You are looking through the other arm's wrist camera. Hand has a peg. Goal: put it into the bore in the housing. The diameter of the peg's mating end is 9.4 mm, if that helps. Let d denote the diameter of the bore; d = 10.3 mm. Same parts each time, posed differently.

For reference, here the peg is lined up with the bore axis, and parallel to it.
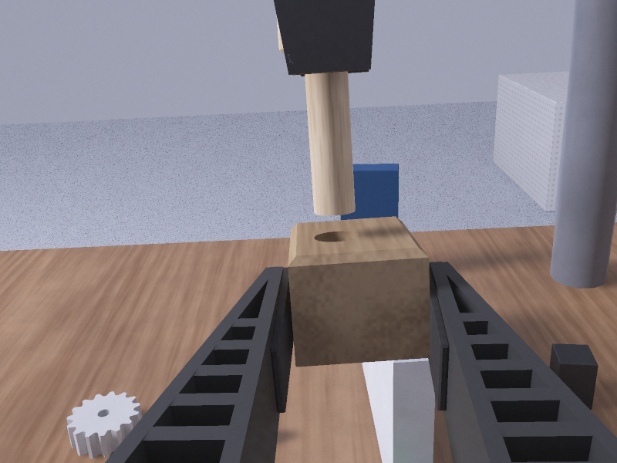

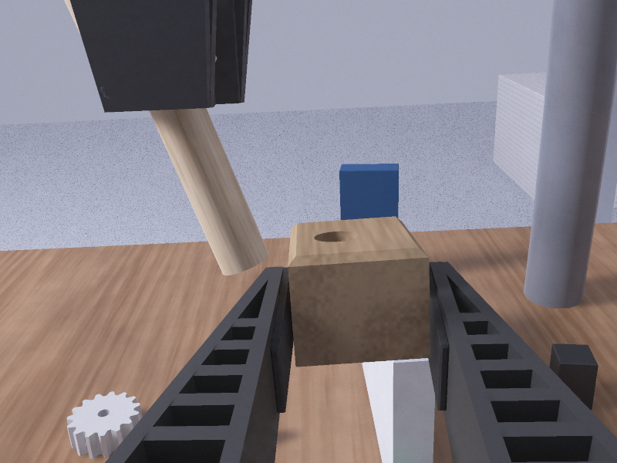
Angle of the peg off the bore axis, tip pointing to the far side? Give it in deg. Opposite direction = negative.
1

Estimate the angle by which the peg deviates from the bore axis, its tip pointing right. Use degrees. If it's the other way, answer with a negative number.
18
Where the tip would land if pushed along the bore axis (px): (247, 275)

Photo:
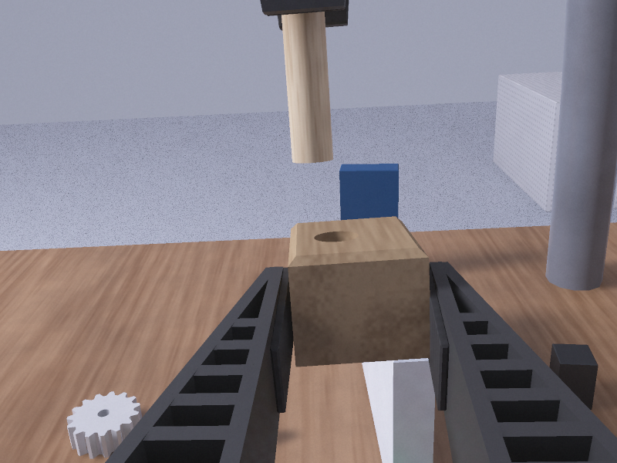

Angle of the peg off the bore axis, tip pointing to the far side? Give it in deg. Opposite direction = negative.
0

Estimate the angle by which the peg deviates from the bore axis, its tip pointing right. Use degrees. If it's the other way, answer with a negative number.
0
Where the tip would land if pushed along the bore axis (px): (317, 234)

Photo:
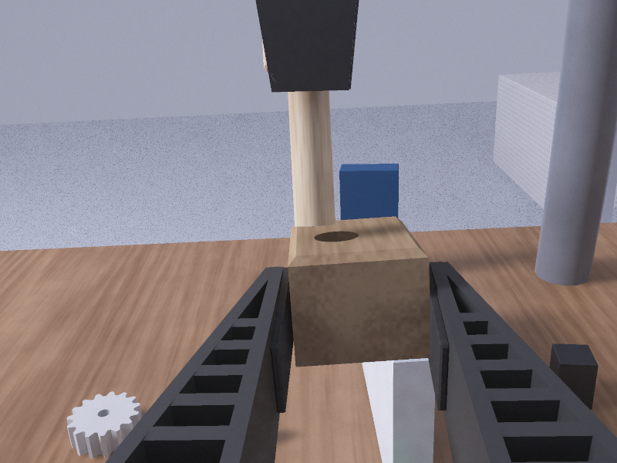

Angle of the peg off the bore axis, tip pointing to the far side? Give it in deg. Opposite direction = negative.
-10

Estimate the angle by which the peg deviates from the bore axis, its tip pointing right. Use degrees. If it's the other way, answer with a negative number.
-1
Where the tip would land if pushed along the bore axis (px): (316, 237)

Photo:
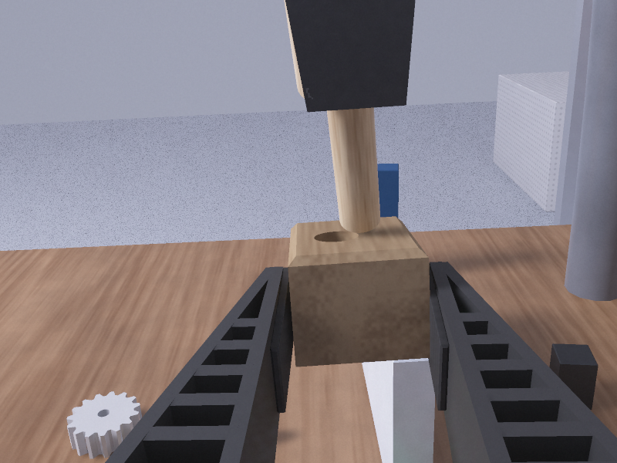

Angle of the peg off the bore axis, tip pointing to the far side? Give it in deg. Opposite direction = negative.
30

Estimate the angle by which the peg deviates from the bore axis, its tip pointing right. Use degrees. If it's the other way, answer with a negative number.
2
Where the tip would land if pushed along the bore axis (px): (360, 233)

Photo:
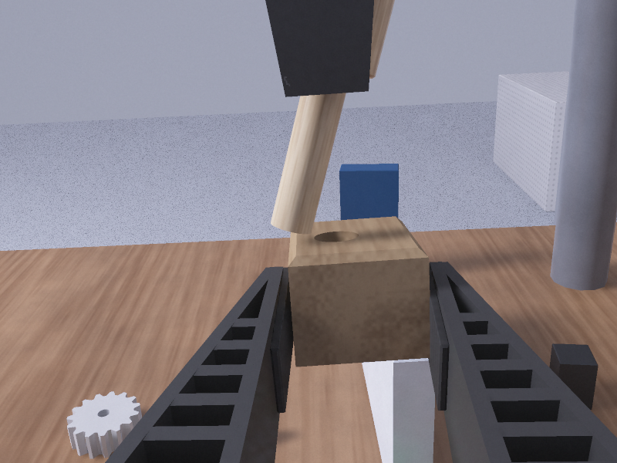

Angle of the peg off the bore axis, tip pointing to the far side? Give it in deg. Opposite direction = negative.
0

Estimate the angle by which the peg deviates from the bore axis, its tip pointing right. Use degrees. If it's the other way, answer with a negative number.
-18
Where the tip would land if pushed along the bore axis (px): (292, 242)

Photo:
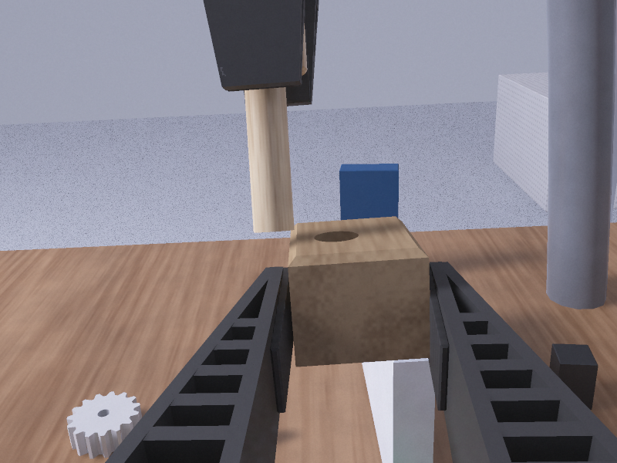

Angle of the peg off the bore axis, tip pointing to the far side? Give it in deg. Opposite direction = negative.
-10
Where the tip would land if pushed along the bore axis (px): (274, 240)

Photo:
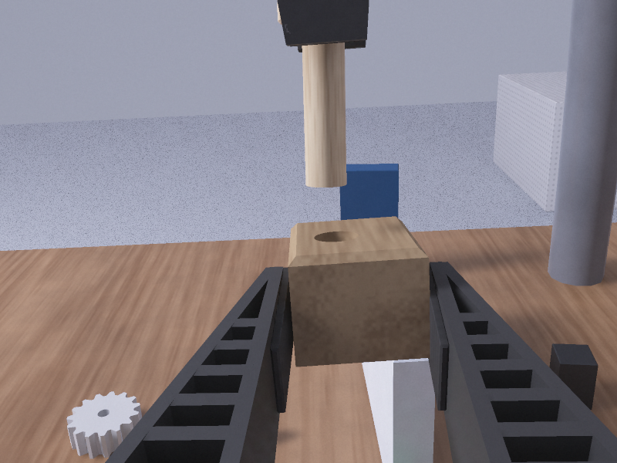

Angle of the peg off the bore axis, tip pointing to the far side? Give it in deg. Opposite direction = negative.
0

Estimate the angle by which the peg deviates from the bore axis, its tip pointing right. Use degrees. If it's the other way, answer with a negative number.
-2
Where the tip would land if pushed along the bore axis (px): (329, 233)
